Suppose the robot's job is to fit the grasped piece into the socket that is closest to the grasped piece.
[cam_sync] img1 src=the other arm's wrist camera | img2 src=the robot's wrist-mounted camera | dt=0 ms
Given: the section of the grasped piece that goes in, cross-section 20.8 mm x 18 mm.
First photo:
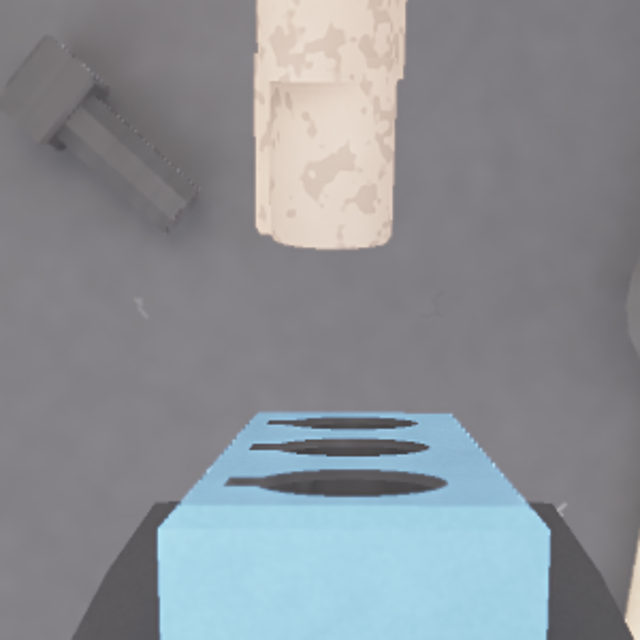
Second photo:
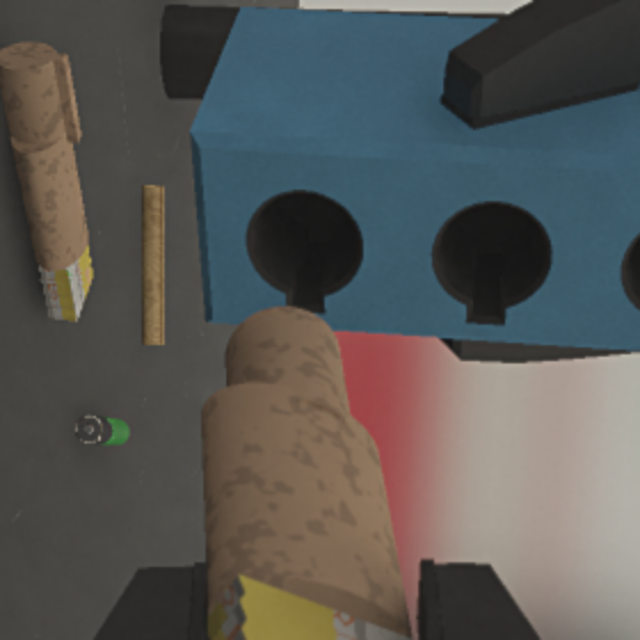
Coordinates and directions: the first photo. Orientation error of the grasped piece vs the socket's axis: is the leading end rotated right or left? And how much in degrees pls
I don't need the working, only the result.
left, 1°
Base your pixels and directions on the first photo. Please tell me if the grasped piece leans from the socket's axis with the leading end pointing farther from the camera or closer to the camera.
farther
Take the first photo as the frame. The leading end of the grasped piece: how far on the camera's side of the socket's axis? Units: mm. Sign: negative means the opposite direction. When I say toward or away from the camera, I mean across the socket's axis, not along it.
0
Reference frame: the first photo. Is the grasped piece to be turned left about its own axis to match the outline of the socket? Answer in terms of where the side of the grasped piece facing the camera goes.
no
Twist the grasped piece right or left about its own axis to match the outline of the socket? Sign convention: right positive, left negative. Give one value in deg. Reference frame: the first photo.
+31
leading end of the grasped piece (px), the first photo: (330, 238)
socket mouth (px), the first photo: (352, 423)
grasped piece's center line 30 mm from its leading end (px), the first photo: (333, 19)
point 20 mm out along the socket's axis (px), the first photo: (352, 289)
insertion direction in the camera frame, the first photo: [0.00, 0.98, 0.20]
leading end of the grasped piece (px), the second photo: (282, 354)
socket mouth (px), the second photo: (304, 246)
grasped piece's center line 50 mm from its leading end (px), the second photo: (306, 566)
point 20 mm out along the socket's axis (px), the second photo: (288, 310)
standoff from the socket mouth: 27 mm
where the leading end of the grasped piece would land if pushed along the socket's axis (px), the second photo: (305, 263)
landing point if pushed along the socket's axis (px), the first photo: (331, 422)
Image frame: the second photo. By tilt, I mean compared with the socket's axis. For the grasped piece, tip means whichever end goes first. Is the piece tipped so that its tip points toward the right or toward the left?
Its tip points toward the left.
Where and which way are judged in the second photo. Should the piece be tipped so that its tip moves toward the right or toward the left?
Its tip should move toward the right.
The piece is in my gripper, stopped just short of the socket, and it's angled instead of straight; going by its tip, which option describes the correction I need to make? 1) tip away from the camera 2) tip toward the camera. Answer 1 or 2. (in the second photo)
2
